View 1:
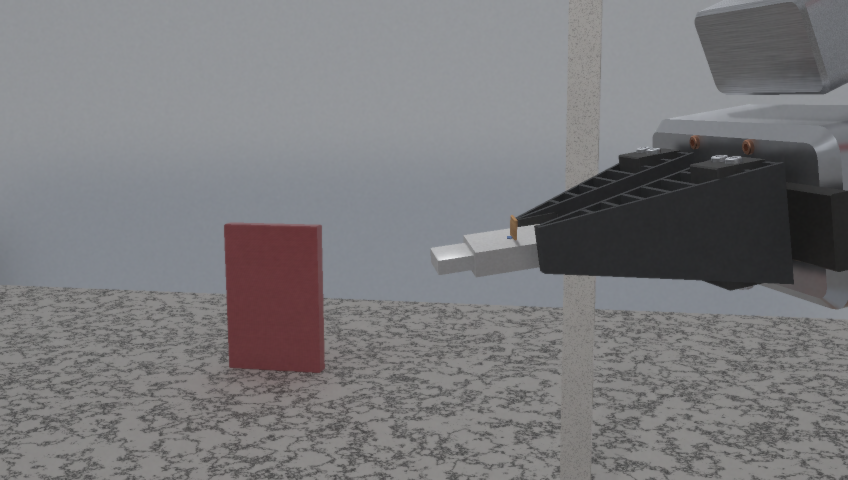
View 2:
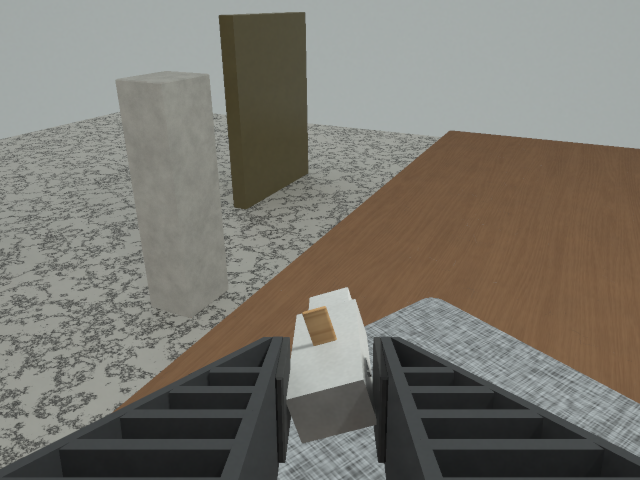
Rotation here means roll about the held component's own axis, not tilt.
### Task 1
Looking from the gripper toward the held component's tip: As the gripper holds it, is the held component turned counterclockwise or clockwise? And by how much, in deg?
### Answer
Counterclockwise, 16.9 deg

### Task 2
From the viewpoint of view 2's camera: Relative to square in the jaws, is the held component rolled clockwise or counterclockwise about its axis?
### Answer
Counterclockwise

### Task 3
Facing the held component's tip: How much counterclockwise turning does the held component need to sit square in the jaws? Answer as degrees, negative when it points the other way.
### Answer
16.9

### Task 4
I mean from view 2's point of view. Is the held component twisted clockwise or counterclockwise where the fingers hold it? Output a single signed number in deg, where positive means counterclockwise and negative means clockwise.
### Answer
16.9
